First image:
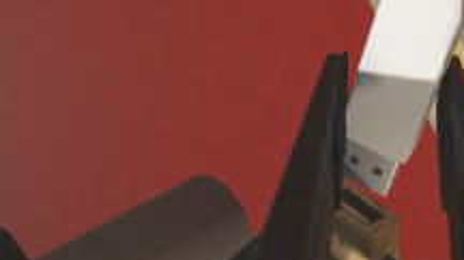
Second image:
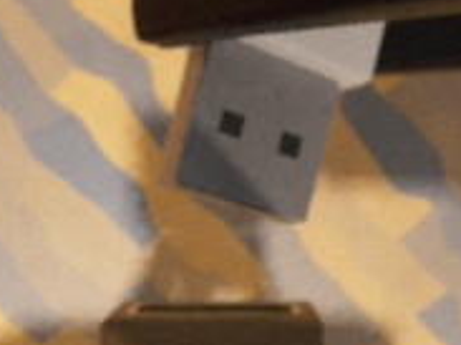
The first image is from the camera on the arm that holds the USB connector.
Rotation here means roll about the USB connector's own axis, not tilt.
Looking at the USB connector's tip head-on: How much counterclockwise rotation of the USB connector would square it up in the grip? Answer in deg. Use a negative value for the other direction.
-21
